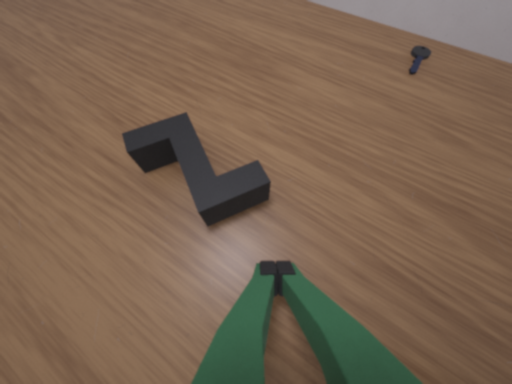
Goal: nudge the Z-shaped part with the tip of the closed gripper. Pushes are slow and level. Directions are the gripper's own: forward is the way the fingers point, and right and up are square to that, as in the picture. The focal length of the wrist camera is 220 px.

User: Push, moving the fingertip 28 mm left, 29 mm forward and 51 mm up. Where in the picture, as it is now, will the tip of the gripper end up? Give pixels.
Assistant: (229, 180)

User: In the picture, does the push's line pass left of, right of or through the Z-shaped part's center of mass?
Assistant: Right of it

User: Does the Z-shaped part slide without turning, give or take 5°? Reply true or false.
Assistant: false
